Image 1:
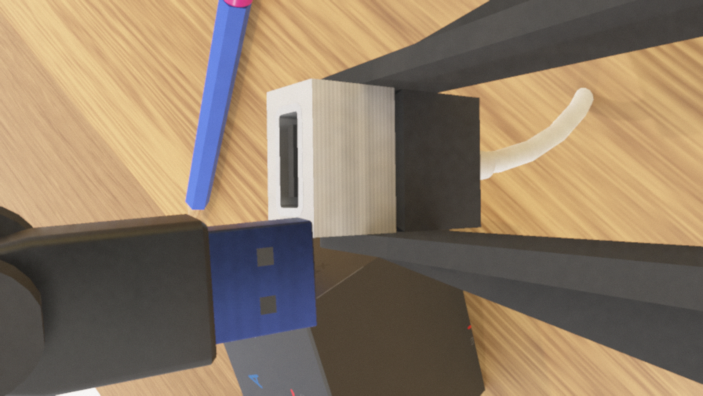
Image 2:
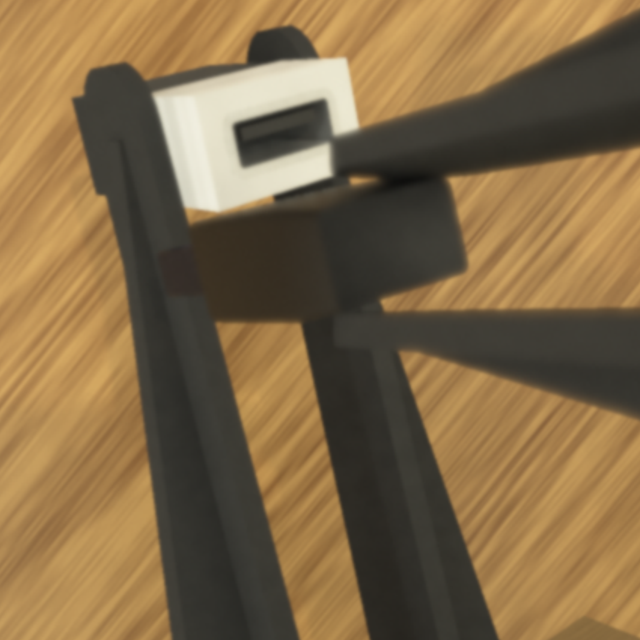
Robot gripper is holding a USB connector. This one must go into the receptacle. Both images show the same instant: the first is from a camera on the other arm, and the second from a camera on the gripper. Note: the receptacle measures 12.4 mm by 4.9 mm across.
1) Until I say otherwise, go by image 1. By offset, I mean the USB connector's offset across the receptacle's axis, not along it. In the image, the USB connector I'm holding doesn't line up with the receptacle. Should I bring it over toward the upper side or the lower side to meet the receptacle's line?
upper
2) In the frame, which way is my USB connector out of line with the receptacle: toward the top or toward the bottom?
bottom
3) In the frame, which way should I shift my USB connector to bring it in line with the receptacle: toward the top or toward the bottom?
top
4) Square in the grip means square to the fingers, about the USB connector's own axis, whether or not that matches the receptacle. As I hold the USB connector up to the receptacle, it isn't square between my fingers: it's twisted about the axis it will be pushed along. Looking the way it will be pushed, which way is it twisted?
Counterclockwise
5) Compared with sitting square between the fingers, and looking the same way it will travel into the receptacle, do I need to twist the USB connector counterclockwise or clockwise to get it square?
clockwise
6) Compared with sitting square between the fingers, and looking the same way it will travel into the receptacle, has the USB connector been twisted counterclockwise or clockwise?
counterclockwise
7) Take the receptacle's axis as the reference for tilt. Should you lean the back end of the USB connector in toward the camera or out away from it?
toward
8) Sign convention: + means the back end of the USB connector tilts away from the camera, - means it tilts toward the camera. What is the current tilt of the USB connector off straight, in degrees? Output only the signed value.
+10
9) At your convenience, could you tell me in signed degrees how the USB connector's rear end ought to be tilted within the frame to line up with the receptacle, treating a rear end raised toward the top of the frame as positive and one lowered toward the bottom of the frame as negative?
+4°
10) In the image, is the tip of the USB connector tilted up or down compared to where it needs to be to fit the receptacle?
up
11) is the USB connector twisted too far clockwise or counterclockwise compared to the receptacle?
clockwise
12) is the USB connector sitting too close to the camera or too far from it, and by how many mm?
too close to the camera, 9.5 mm
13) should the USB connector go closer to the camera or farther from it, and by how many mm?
farther from the camera, 9.5 mm
